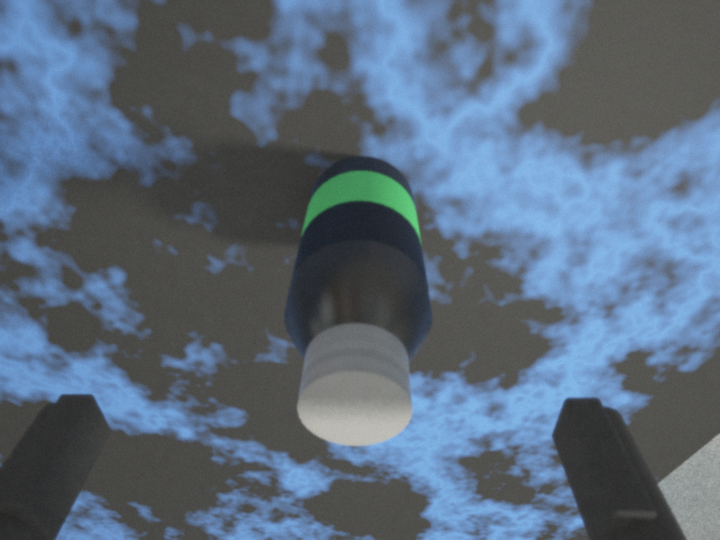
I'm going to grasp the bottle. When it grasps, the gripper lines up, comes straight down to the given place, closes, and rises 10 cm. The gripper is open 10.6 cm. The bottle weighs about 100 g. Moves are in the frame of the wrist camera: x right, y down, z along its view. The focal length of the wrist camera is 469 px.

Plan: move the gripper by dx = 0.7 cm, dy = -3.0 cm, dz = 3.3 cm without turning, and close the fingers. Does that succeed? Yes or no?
Yes

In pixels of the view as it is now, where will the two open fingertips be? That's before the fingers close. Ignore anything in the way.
(184, 281) and (532, 282)
